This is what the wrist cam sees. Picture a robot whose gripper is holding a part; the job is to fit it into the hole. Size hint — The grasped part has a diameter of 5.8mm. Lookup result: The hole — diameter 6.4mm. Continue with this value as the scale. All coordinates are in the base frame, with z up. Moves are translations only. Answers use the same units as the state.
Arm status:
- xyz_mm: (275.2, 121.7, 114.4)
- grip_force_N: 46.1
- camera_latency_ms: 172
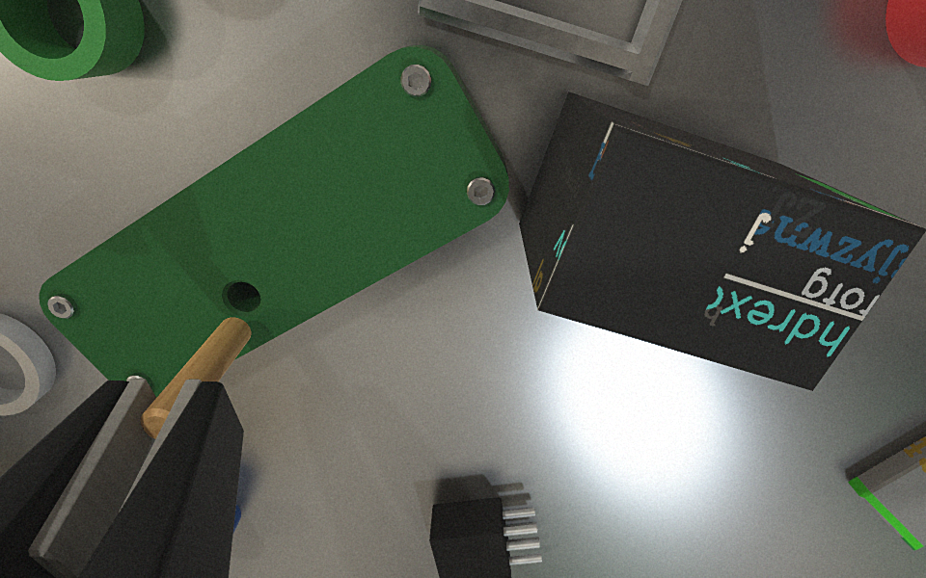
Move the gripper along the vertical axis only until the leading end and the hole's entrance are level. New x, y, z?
(275.2, 121.7, 110.5)
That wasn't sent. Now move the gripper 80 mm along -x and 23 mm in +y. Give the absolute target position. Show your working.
Now at (275.2, 121.7, 114.4)
Move by (-80.0, 23.0, 0.0)
x: 275.2 - 80.0 = 195.2
y: 121.7 + 23.0 = 144.7
z: 114.4 + 0.0 = 114.4
=> (195.2, 144.7, 114.4)
